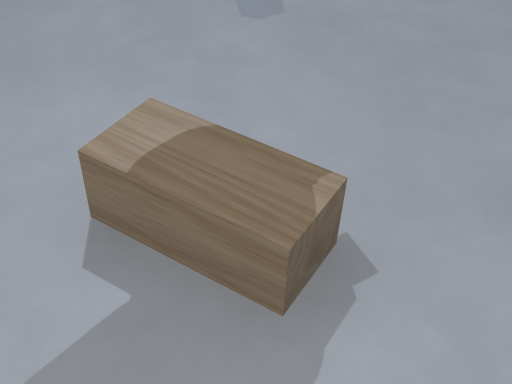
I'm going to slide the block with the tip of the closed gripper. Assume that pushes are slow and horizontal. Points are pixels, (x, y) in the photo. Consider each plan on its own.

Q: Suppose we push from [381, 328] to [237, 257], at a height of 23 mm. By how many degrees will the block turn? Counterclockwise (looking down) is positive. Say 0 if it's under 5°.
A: -23

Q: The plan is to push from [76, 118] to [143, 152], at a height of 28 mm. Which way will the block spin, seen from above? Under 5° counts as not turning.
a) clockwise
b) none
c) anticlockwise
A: b

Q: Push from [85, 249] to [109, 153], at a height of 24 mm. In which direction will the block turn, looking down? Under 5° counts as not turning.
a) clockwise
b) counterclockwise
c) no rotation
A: a
